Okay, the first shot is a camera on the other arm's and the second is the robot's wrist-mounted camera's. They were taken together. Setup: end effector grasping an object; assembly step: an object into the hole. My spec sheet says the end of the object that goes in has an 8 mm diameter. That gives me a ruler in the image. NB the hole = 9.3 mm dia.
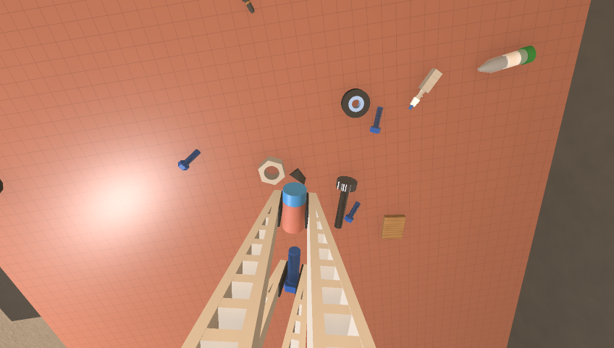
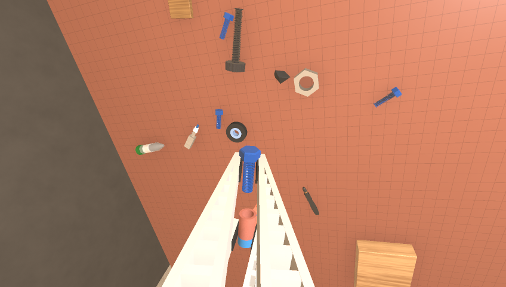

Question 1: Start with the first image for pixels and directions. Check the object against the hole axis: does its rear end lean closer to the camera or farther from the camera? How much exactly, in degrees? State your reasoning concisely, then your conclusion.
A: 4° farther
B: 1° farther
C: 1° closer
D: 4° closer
Tip at (294, 250)
30 mm back along its center line: (292, 282)
If it were straight, that would be at (293, 280)
The difference has a component of 2.5 px closer to the camera
At about 1.26 px/mm, that's 2.5 / 1.26 = 2.0 mm
Its rear end leans asin(2.0 / 30) = 4° that way, so its tip points farther from the camera
Answer: D

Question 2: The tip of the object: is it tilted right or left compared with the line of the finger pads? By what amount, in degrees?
0°

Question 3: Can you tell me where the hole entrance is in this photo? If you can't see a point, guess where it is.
(293, 225)

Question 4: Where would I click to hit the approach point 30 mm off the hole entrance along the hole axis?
(291, 259)

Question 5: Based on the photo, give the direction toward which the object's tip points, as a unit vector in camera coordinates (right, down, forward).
[0.08, -0.88, -0.47]

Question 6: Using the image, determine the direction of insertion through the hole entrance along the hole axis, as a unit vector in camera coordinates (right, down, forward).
[0.06, -0.85, -0.53]

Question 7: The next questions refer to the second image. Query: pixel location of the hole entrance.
(247, 213)

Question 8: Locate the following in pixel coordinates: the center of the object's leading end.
(247, 190)

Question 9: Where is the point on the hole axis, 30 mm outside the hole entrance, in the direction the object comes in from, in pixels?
(250, 178)

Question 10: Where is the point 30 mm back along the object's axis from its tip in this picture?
(250, 153)

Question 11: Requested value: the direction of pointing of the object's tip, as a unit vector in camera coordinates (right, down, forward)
[-0.07, 0.91, 0.41]

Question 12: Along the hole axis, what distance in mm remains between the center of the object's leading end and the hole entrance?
20.7 mm

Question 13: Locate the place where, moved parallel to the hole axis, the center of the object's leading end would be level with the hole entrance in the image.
(245, 213)

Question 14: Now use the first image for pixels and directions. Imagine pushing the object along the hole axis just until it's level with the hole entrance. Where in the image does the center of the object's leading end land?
(295, 226)
